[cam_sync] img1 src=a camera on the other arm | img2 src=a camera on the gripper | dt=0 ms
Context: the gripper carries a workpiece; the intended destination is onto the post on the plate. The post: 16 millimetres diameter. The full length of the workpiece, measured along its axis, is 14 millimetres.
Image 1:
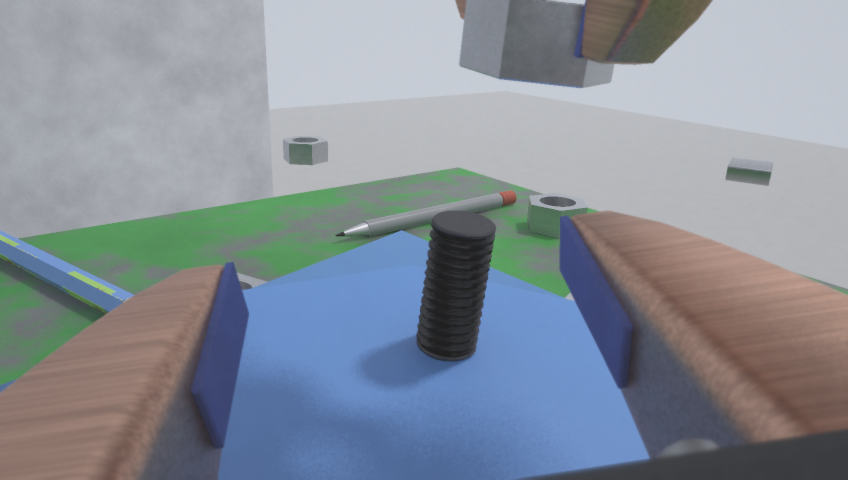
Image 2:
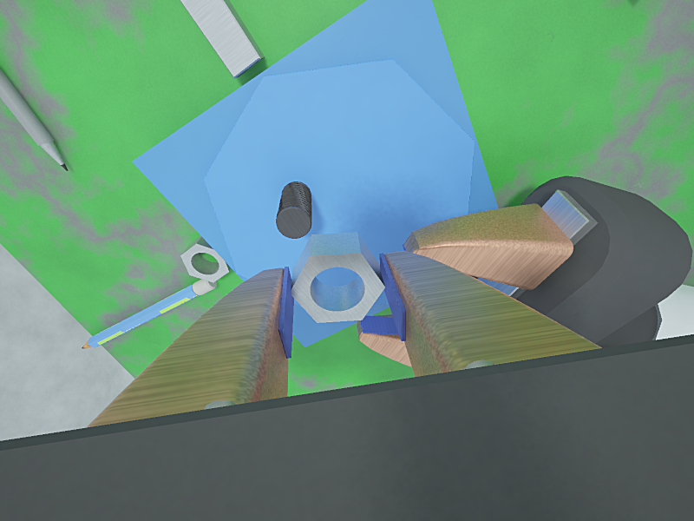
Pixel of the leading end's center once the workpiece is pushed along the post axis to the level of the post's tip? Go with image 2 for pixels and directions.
(330, 219)

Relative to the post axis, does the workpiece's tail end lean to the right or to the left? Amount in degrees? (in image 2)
left, 2°

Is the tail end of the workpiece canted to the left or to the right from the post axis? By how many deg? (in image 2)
left, 2°

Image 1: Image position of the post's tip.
(464, 221)

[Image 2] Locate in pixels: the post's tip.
(293, 223)

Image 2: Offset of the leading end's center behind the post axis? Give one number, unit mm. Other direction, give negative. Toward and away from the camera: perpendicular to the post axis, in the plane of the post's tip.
-2.0

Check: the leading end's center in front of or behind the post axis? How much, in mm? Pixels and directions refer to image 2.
in front, 2.0 mm

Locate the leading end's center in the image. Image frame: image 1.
(534, 74)

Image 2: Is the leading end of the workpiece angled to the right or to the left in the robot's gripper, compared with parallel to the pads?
right

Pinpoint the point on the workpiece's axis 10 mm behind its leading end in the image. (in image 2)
(337, 283)

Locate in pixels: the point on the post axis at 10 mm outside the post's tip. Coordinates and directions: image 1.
(470, 181)

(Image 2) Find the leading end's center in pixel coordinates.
(336, 266)

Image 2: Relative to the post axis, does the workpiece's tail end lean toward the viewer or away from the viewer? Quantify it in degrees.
0°

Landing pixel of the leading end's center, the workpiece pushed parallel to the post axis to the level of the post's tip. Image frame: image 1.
(502, 250)

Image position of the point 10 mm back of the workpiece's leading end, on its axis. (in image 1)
(542, 20)

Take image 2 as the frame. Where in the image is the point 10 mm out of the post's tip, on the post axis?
(292, 234)

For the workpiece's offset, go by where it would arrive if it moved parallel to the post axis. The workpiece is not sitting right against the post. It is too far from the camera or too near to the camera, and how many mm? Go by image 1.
Too near to the camera, by 13.2 mm.
